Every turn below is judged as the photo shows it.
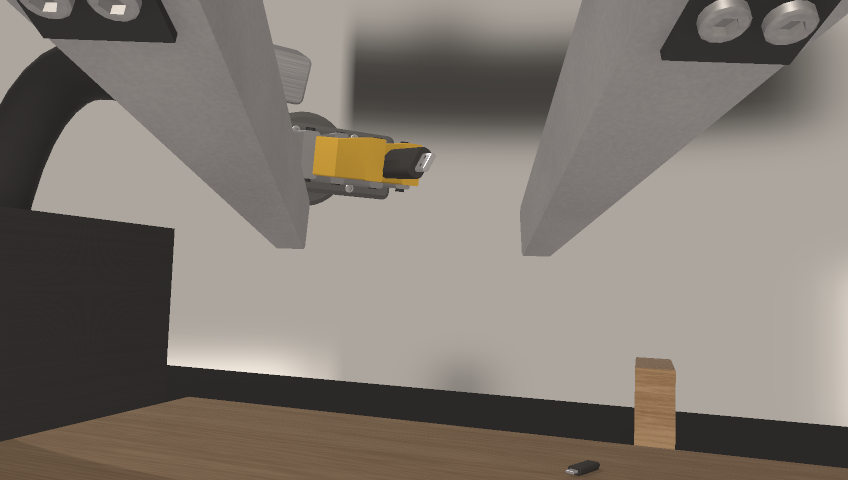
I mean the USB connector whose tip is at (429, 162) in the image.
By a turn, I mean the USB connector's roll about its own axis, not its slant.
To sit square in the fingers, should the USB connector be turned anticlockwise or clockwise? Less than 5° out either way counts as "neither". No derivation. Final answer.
Anticlockwise
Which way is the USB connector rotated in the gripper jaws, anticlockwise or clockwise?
Clockwise
